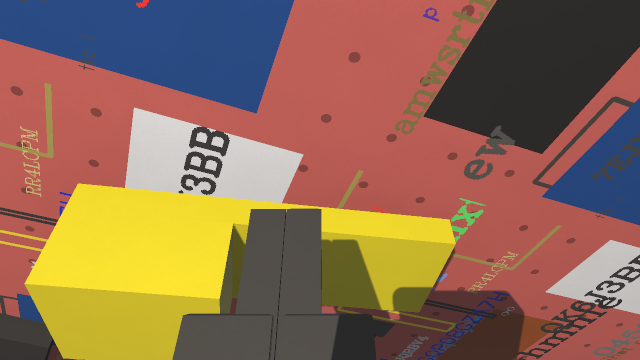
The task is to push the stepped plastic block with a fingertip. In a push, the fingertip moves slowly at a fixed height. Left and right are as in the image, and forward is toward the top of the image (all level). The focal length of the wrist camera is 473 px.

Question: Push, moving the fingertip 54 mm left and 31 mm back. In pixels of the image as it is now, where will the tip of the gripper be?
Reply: (127, 292)

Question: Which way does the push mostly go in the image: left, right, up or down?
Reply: left

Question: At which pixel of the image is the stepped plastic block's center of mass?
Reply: (207, 272)

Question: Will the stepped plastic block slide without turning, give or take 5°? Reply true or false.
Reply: false

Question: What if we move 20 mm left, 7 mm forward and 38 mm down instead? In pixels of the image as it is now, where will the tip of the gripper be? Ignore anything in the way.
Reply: (231, 128)
